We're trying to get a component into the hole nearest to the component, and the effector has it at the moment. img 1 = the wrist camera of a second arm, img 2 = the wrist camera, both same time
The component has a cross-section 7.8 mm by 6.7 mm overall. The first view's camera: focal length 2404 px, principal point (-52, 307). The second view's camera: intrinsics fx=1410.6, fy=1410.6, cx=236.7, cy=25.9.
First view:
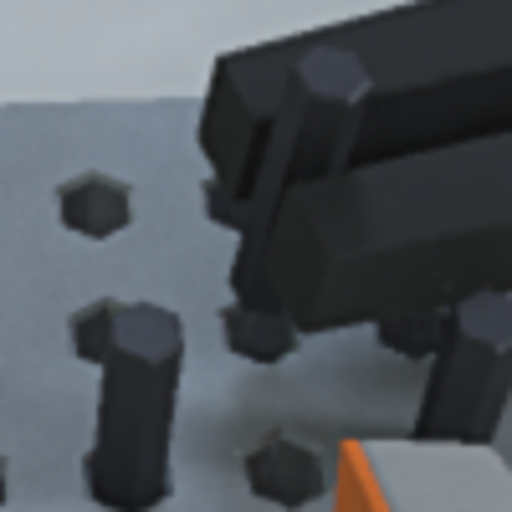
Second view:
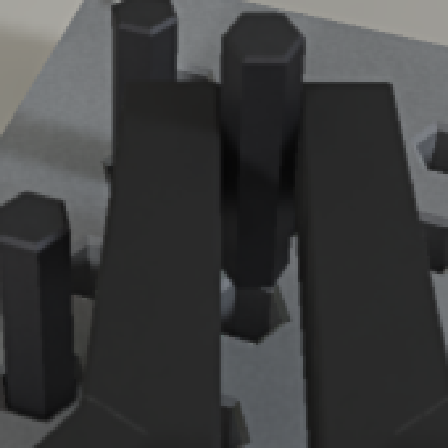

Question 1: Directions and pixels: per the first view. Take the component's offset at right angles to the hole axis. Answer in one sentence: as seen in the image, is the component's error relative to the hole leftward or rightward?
Its error is leftward.
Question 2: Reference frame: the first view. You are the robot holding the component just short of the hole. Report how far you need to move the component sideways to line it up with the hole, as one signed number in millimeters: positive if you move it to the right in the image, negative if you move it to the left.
+0.7 mm
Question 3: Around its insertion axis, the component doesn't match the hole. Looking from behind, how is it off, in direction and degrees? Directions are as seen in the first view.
Counter-clockwise by 17°
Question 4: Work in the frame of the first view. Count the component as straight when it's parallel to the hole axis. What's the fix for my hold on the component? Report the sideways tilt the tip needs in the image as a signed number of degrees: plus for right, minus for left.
4°
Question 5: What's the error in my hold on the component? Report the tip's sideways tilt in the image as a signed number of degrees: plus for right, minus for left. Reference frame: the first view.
-4°
